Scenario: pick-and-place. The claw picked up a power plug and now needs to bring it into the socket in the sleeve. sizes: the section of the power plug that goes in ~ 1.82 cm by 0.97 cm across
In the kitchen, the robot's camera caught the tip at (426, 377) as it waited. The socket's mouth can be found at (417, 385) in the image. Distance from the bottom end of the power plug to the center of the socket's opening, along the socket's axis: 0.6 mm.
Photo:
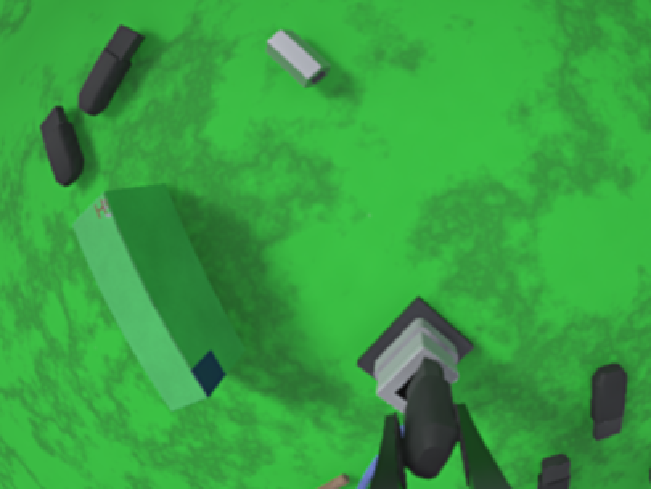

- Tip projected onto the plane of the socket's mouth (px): (425, 377)
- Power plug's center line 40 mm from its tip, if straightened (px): (434, 442)
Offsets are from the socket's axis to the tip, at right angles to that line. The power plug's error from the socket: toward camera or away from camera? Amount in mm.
Toward camera, 3.6 mm.
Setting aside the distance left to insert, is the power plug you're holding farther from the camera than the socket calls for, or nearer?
Nearer
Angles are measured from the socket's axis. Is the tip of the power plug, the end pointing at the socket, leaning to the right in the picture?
Yes
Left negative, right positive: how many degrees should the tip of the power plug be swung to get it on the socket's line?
-2.0°
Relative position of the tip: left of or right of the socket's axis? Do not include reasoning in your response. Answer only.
Right
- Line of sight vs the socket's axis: 32.0°
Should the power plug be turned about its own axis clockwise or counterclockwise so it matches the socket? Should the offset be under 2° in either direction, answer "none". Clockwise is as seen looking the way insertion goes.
Clockwise
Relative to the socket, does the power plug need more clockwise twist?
Yes.
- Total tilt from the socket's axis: 2.8°
